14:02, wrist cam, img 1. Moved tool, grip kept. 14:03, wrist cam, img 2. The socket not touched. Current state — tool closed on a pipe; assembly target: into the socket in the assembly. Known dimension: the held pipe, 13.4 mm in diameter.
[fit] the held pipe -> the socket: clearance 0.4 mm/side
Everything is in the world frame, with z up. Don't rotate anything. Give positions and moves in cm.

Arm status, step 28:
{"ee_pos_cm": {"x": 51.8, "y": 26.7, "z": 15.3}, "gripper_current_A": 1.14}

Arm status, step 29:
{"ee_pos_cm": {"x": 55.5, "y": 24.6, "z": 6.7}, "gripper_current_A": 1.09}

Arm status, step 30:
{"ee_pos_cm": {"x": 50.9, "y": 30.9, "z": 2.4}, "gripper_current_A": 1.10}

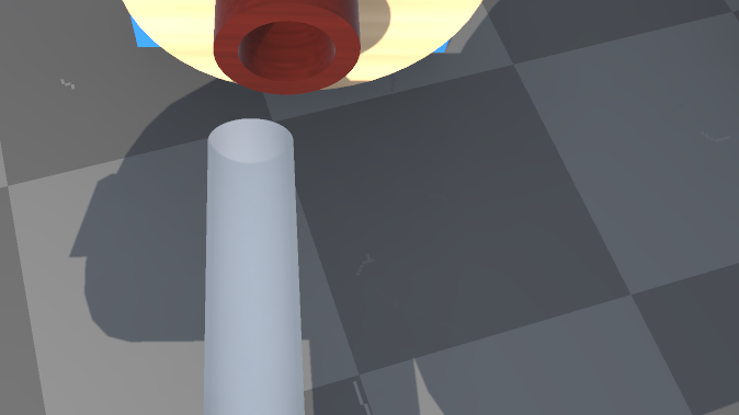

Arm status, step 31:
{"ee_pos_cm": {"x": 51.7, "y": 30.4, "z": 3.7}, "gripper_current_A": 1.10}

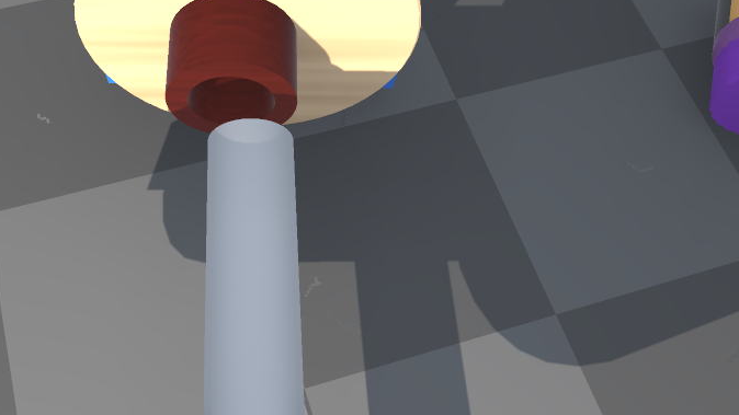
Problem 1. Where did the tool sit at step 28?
{"x": 51.8, "y": 26.7, "z": 15.3}
